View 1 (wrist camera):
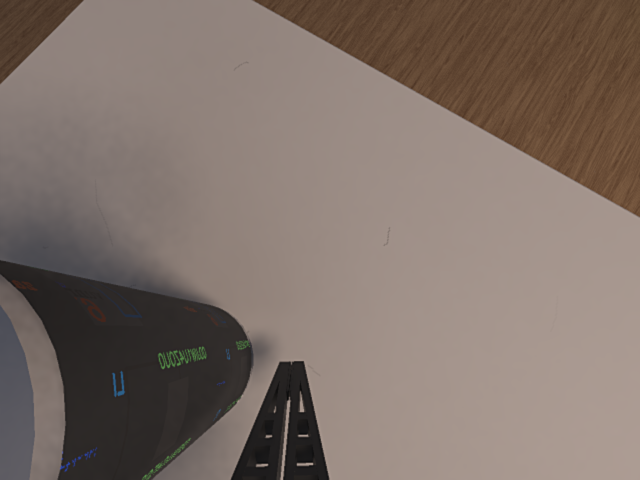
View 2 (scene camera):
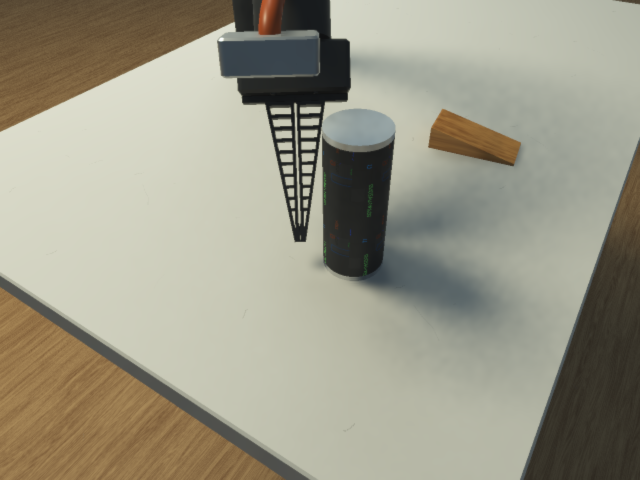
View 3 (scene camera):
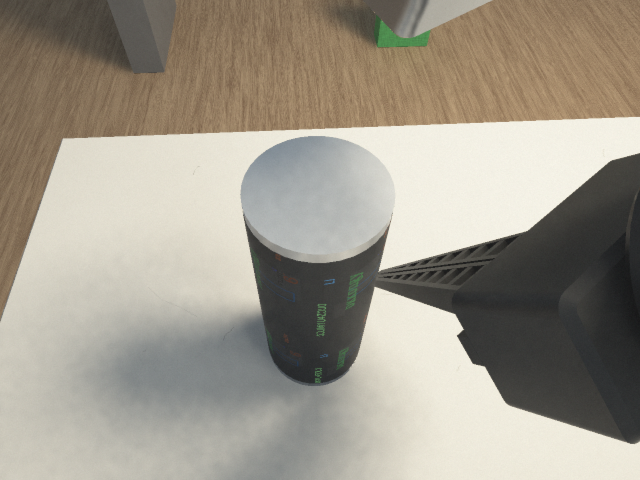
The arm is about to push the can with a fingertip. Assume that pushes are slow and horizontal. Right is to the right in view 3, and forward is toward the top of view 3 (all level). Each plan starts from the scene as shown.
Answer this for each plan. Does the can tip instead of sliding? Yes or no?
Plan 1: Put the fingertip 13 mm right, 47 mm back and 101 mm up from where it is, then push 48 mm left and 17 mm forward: Yes
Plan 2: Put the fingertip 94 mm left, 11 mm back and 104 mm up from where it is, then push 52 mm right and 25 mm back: Yes
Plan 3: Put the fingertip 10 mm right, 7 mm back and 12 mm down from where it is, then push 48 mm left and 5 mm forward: No
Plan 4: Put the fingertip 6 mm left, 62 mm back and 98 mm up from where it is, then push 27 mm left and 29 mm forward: Yes
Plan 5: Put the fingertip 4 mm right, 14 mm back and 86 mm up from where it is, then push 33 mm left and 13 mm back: Yes
